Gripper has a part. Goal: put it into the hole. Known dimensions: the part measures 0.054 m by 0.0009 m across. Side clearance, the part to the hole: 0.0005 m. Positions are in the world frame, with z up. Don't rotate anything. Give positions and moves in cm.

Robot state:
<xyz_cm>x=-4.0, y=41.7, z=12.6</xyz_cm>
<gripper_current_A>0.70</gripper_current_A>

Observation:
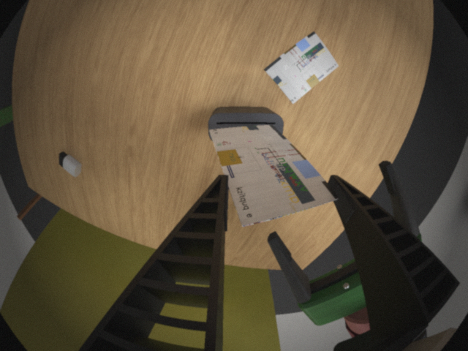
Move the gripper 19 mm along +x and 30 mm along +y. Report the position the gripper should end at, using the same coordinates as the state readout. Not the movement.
x=-2.1, y=44.7, z=12.6
